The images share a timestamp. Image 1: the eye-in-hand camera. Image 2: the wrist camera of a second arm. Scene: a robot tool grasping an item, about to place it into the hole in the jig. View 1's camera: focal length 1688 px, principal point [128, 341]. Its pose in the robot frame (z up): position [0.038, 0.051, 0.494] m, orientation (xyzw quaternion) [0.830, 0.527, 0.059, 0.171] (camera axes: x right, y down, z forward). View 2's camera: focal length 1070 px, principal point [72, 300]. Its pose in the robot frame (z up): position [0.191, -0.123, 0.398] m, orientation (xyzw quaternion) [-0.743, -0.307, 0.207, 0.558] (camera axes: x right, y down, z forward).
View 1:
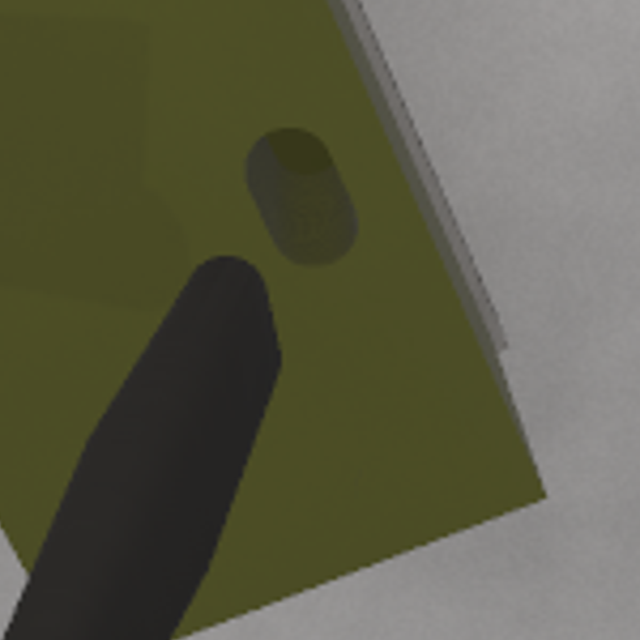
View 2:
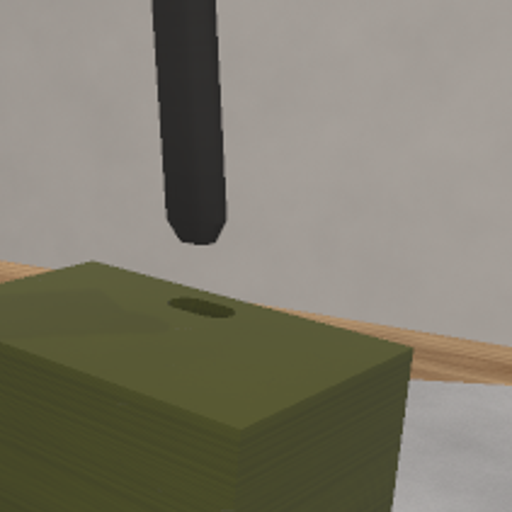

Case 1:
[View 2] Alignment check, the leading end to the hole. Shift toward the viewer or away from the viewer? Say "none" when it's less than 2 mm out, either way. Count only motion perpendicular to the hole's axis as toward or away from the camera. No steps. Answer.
away

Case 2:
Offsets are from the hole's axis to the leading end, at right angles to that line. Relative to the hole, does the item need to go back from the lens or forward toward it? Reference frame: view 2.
Back from the lens, 8 mm.

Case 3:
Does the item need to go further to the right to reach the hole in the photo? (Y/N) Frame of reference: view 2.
Y

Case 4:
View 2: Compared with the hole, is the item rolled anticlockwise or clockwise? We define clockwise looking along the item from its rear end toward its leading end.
clockwise
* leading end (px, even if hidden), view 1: [240, 314]
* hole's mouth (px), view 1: [301, 198]
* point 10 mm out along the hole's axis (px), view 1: [303, 228]
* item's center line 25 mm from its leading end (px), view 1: [195, 406]
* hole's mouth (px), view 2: [201, 307]
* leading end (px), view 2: [197, 241]
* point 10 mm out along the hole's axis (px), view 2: [205, 256]
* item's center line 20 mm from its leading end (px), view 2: [190, 128]
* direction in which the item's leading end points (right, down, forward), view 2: [0.09, 0.96, 0.28]
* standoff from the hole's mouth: 15 mm
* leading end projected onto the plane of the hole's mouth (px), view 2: [192, 319]
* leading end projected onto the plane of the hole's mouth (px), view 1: [243, 263]
